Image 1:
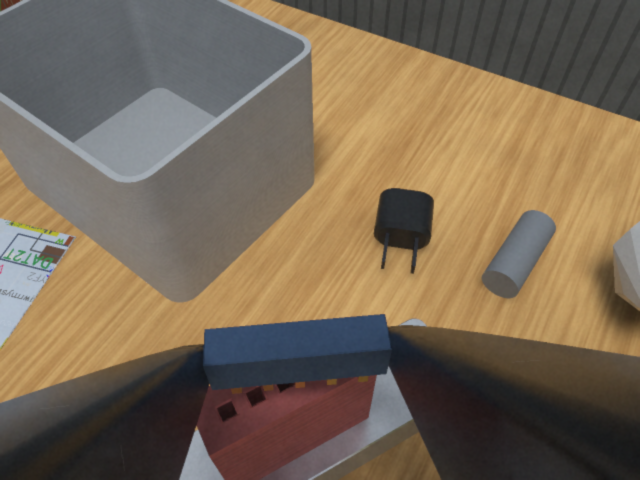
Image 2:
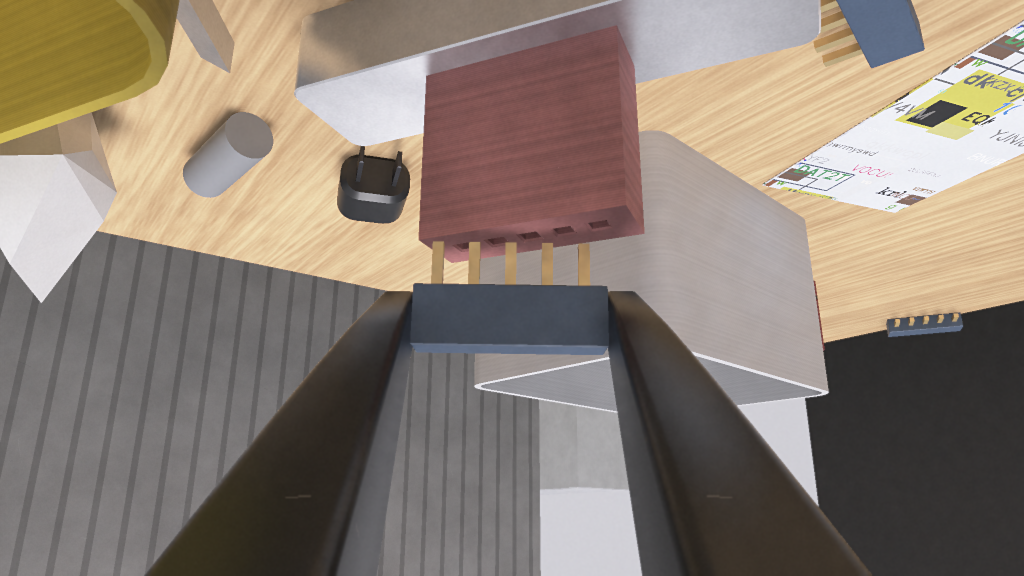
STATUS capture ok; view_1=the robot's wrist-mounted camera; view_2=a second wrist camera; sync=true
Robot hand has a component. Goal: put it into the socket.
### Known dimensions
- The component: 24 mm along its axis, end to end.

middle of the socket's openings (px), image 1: (283, 381)
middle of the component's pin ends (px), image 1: (300, 383)
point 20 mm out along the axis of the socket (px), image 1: (278, 348)
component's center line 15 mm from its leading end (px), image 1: (298, 356)
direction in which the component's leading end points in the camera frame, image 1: [0.00, 0.62, 0.78]
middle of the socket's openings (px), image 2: (530, 237)
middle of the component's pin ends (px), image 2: (511, 244)
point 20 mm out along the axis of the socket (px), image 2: (530, 322)
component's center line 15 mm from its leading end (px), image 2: (510, 310)
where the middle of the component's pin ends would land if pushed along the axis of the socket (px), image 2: (511, 233)
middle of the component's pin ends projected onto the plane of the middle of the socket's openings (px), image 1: (300, 386)
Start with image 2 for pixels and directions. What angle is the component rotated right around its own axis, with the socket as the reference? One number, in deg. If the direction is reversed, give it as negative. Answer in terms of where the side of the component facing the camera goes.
23
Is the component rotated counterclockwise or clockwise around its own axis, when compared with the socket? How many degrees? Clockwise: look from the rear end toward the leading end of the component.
23 degrees clockwise
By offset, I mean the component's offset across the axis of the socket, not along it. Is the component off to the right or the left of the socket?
It's off to the left.
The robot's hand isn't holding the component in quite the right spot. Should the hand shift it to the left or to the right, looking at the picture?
It should shift it to the right.
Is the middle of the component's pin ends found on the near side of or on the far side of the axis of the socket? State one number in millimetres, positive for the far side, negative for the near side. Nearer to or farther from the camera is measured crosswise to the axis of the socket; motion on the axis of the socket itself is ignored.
-2.0
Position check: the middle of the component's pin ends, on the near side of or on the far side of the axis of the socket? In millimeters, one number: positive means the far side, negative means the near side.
-2.0
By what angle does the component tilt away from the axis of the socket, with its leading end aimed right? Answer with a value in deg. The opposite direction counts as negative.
1
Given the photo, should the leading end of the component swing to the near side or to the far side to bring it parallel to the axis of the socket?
far side
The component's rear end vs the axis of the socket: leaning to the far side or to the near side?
far side
